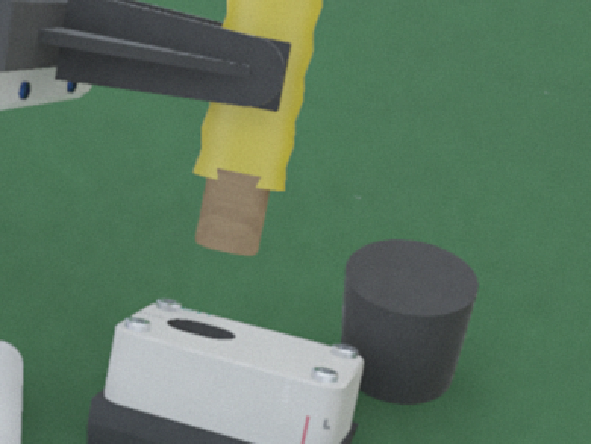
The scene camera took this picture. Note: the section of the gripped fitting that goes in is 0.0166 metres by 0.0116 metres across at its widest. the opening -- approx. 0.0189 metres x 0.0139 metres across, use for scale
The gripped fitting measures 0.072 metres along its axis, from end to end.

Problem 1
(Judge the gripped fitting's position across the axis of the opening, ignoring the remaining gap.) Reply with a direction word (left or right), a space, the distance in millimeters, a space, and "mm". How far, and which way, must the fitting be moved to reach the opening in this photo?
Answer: left 2 mm
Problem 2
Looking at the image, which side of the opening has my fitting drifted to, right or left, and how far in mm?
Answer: Right, 2 mm
